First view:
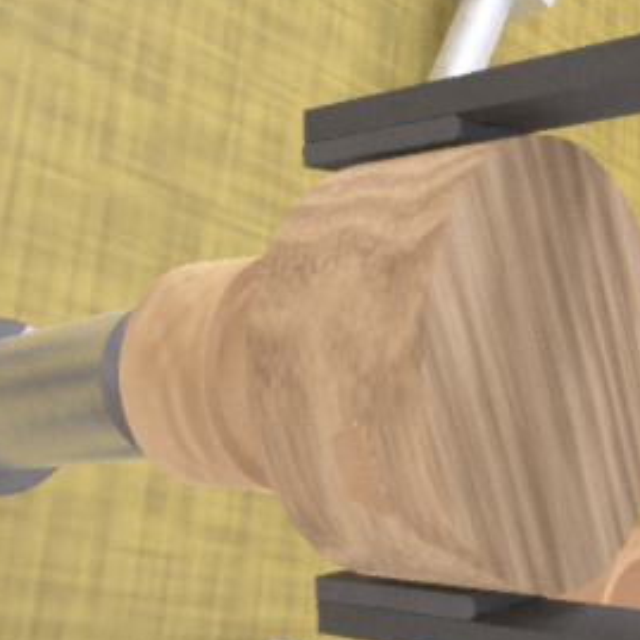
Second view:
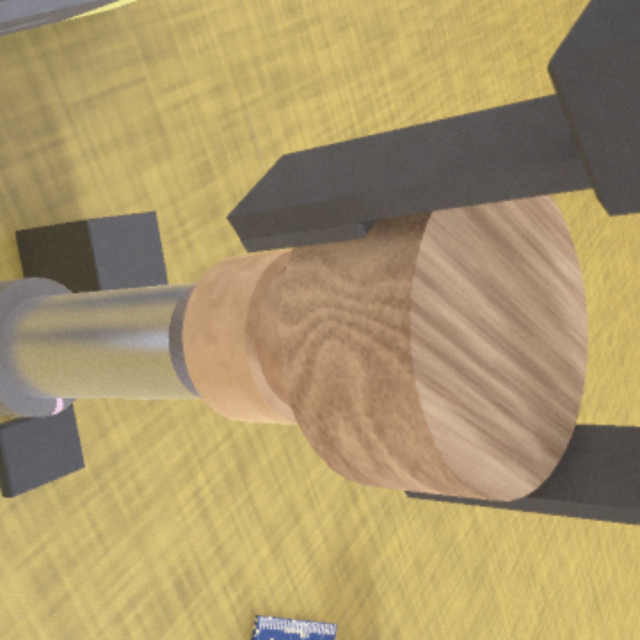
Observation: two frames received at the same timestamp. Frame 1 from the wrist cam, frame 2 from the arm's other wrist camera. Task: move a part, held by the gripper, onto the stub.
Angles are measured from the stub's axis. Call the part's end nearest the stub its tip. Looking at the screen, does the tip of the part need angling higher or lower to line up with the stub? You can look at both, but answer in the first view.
Lower
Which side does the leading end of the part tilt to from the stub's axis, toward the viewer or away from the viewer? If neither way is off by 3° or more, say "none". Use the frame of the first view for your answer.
Toward
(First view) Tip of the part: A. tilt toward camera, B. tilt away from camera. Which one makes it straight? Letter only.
B
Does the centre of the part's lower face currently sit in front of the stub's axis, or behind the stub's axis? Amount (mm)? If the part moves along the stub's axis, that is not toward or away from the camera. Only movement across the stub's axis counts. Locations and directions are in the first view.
0.0 mm
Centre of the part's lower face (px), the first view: (206, 374)
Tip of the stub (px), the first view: (168, 379)
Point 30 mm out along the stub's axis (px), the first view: (354, 349)
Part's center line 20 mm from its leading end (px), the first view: (348, 370)
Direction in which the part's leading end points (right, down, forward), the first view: [-0.75, 0.02, 0.66]
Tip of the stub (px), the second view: (210, 340)
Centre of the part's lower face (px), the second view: (246, 338)
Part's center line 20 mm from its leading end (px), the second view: (352, 334)
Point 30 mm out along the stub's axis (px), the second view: (383, 333)
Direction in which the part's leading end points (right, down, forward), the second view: [-0.75, 0.02, 0.66]
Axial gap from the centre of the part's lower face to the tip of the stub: 7.0 mm
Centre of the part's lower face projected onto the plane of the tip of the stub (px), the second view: (210, 339)
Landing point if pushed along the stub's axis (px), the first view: (168, 380)
